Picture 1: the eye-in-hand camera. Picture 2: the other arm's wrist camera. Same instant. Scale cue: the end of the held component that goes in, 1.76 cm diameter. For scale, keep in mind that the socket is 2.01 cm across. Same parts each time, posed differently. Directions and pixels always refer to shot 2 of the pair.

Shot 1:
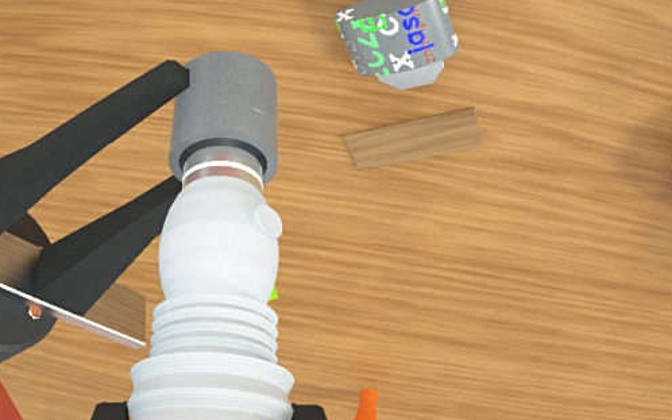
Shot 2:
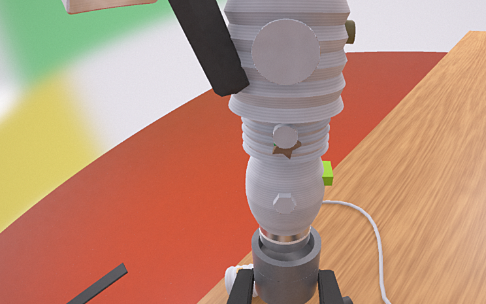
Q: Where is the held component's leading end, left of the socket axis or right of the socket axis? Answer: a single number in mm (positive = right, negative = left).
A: -0.6

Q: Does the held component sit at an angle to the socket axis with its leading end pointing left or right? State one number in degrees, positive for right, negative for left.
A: 0

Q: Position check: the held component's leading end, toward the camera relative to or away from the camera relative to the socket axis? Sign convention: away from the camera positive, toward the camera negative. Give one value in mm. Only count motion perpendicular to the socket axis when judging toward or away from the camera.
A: 0.6

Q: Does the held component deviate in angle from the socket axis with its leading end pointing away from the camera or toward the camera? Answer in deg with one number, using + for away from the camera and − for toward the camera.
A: 0

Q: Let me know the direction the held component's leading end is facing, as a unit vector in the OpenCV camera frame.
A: [-0.01, 0.82, 0.57]

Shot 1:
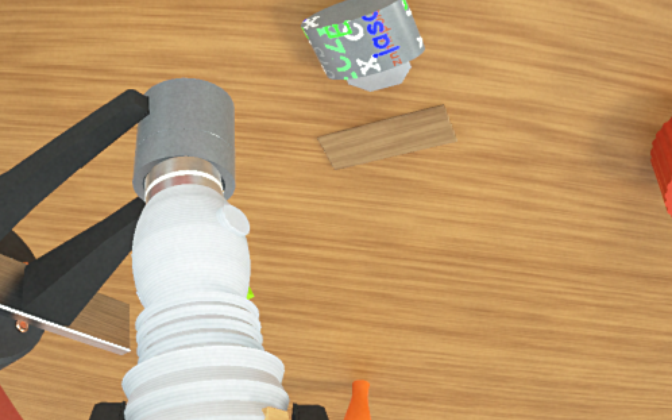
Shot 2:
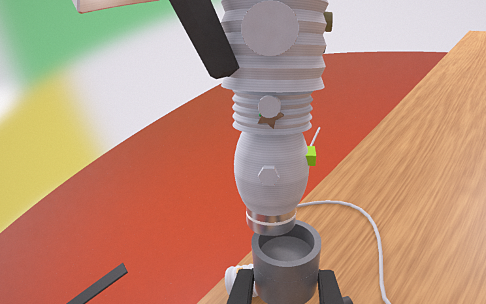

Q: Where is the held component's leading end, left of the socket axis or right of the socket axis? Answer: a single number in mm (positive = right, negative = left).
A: -5.4

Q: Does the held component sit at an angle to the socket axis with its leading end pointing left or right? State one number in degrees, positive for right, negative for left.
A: -1

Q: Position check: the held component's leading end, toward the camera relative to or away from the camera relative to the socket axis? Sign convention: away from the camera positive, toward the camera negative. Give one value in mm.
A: 5.7

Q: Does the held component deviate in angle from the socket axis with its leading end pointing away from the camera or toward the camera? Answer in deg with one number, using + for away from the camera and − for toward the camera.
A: -8

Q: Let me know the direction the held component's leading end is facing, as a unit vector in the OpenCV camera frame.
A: [-0.03, 0.89, 0.45]

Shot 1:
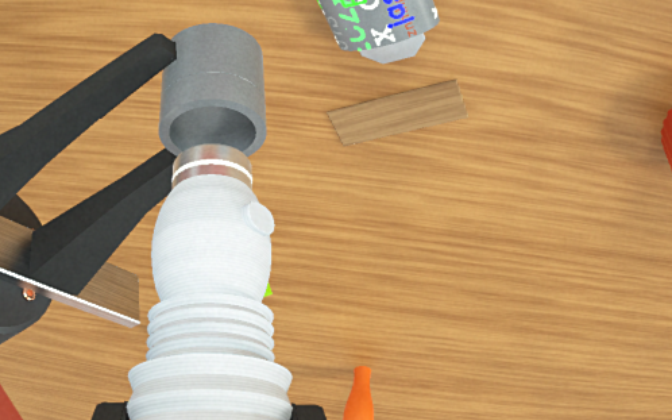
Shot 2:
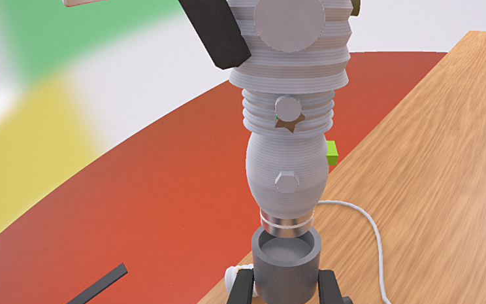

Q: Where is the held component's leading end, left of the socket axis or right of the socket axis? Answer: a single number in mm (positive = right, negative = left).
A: 0.0

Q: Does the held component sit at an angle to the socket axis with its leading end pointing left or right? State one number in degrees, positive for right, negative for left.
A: 0

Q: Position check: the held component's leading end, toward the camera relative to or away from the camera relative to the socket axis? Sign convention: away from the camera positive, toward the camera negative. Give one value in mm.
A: 0.0

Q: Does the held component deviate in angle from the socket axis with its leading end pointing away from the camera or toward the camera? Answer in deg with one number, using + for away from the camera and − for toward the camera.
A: 0

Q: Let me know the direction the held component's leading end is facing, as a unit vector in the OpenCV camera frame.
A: [-0.01, 0.82, 0.57]
